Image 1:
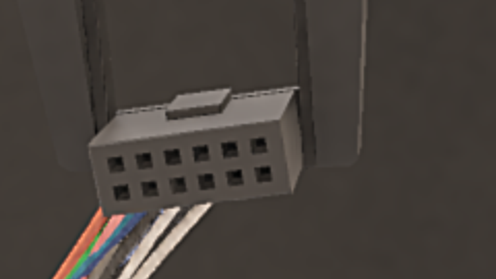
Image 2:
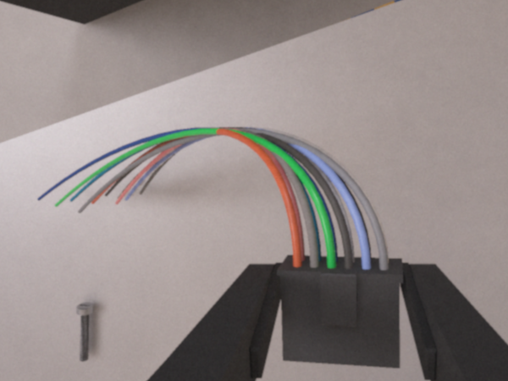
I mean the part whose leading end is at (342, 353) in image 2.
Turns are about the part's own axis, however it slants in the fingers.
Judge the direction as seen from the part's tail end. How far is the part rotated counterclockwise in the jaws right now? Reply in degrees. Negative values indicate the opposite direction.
-6
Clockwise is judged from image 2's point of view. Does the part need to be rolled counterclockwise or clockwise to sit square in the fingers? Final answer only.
counterclockwise
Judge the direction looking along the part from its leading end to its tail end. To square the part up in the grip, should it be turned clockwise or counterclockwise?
clockwise
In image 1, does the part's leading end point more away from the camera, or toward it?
toward
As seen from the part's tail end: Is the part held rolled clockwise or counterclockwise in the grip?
clockwise
